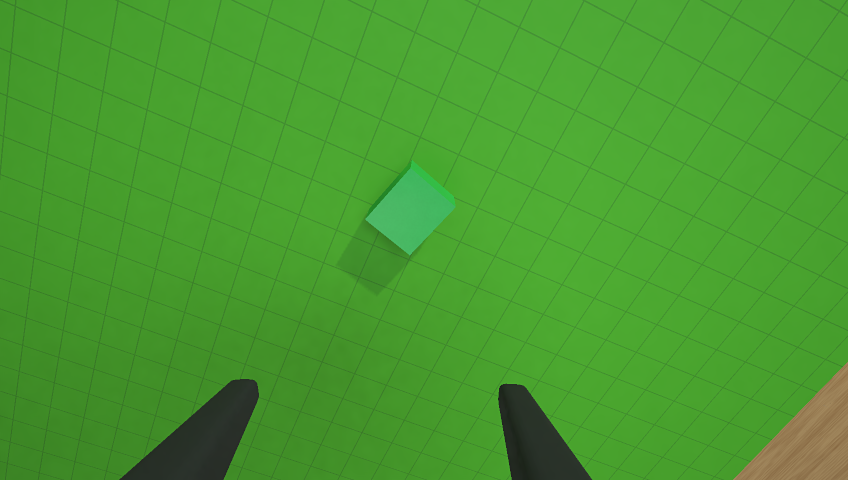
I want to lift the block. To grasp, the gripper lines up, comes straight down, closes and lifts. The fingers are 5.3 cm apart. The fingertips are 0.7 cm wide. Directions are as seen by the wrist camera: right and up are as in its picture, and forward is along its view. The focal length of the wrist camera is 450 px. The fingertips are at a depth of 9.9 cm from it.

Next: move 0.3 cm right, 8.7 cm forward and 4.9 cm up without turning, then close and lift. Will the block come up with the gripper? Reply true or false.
true

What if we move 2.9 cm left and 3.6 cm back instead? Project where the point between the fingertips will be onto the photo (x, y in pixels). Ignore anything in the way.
(145, 478)

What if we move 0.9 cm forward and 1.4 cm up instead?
(382, 321)
